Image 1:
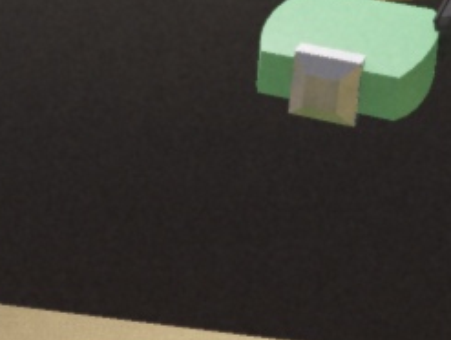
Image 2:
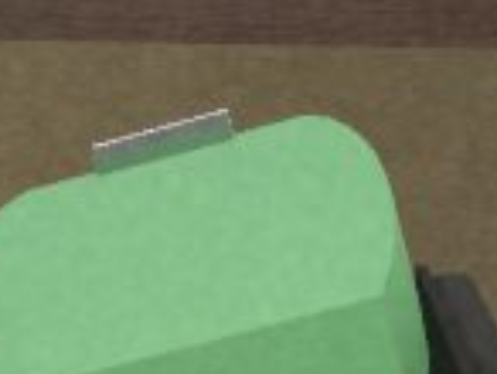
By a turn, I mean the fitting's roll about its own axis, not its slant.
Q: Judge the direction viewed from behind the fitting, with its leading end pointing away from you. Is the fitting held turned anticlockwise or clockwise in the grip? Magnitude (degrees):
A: anticlockwise, 16°
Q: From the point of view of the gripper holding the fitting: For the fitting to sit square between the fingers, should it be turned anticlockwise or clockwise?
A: clockwise
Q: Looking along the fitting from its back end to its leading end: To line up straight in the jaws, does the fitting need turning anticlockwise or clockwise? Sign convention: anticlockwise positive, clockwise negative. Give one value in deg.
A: -16
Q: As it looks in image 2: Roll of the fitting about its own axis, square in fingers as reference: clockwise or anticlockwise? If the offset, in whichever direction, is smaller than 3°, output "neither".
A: anticlockwise
